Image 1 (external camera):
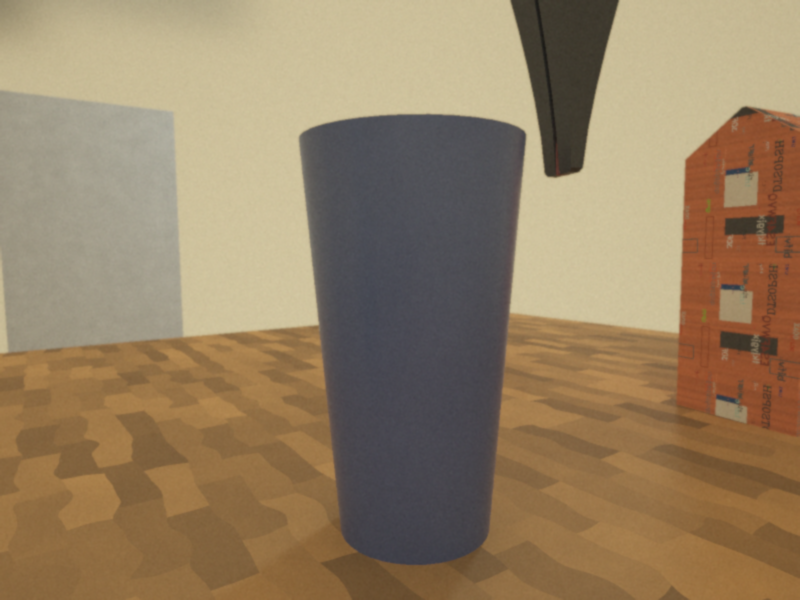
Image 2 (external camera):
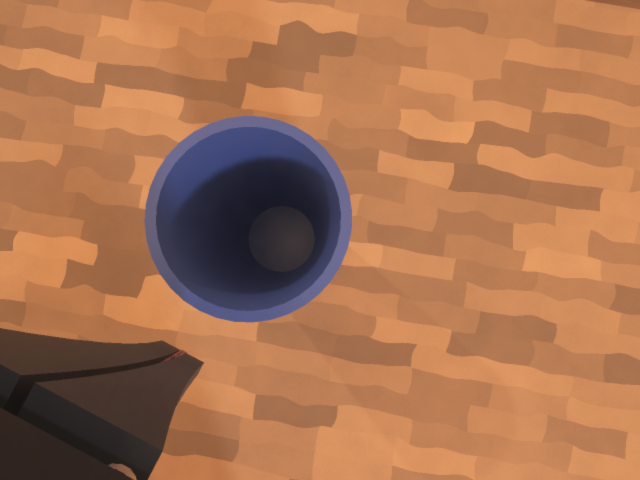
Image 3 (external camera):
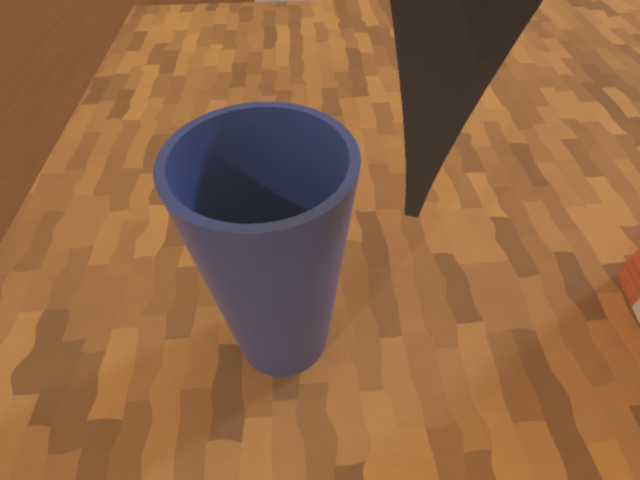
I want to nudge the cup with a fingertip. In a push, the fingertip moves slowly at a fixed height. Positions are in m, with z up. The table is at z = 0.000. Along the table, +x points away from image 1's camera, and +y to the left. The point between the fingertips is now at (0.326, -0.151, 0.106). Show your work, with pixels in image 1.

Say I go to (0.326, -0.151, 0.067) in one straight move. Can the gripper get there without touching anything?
Path of the gripper's tip: (563, 175) to (560, 300)
Height above the table: 0.106 m to 0.067 m
Nothing is in the way.
Answer: Yes.
